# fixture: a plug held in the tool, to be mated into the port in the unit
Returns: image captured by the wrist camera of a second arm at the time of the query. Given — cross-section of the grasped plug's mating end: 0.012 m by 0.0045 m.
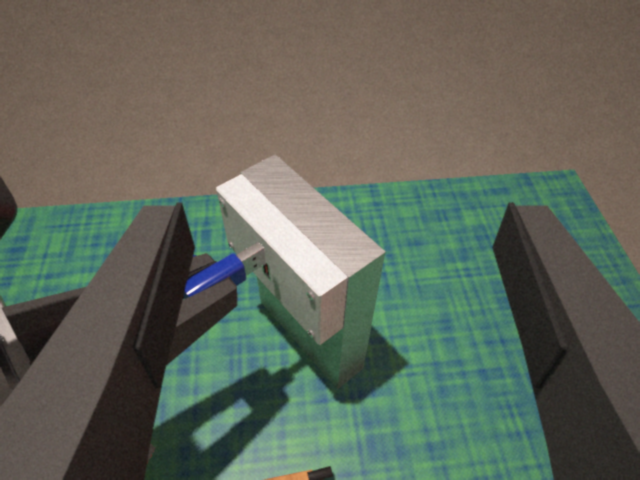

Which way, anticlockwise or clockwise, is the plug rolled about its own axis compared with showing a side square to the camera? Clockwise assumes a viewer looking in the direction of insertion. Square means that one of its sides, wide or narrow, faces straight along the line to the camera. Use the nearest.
Anticlockwise
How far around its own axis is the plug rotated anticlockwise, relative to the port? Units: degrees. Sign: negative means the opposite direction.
0
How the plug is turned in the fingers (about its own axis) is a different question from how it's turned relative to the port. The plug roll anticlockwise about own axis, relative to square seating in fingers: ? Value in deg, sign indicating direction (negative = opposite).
0
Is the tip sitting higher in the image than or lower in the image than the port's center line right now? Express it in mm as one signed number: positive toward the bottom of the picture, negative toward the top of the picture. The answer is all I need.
-7
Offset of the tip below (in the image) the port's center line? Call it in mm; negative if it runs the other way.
-7
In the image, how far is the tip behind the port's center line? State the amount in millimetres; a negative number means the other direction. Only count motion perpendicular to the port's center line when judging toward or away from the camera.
-22
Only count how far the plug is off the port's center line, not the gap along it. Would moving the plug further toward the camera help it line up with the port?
No
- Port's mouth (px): (265, 269)
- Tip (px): (262, 252)
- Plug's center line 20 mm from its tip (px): (224, 275)
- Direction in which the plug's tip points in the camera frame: [0.77, -0.49, 0.41]
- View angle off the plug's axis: 72 degrees
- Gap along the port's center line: 4 mm
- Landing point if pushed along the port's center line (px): (269, 248)
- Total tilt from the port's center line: 0 degrees
